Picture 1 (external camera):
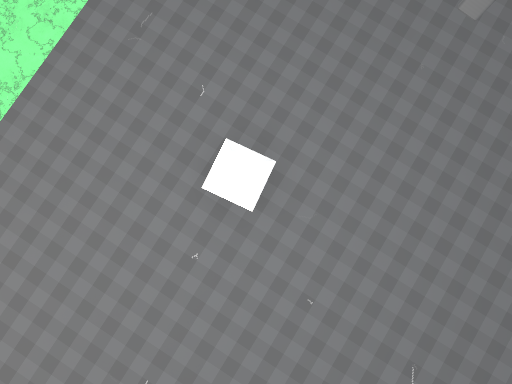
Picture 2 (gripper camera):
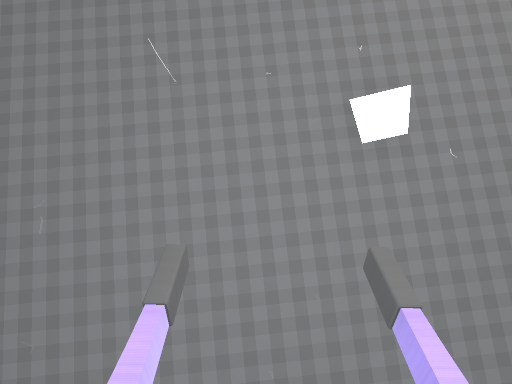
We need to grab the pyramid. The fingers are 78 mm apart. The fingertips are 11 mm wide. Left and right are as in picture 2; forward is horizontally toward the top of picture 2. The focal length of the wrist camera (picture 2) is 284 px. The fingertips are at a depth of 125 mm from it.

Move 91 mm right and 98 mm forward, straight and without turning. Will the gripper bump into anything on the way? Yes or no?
No

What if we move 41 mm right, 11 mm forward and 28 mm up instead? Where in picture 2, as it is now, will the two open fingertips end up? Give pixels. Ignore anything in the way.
(288, 228) and (509, 232)

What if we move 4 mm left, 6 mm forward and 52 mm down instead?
(201, 240) and (326, 241)

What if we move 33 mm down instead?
(202, 251) and (342, 253)
